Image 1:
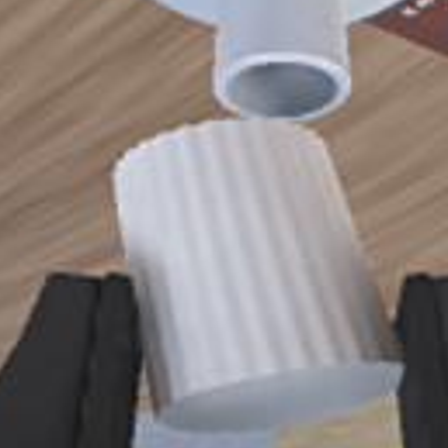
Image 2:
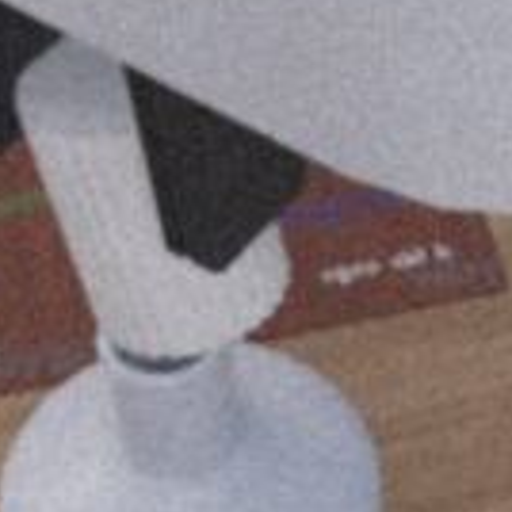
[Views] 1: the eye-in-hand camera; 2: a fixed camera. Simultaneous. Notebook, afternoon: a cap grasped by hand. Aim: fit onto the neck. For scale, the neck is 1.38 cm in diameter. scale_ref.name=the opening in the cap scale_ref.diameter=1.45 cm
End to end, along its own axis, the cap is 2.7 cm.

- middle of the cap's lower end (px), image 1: (221, 169)
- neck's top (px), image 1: (282, 90)
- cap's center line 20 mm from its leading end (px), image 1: (266, 338)
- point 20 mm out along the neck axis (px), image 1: (284, 247)
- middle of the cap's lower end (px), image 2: (192, 290)
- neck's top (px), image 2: (162, 333)
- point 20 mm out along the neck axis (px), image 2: (139, 199)
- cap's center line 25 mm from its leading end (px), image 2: (123, 87)
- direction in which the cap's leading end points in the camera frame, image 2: [0.19, 0.67, 0.72]
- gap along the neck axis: 11 mm
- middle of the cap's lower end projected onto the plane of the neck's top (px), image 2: (203, 359)
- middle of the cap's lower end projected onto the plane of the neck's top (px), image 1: (224, 88)
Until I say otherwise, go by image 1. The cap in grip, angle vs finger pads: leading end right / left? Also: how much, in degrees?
left, 12°
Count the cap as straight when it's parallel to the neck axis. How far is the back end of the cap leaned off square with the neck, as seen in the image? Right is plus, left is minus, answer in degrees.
12°
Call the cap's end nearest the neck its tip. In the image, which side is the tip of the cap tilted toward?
Left
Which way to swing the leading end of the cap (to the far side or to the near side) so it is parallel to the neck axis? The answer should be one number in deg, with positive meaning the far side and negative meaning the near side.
1
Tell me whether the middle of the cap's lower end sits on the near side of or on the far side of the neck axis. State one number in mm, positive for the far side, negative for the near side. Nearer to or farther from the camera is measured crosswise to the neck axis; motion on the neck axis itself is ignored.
0
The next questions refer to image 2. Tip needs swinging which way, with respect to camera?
Away from the camera.
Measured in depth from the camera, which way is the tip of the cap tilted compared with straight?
Toward the camera
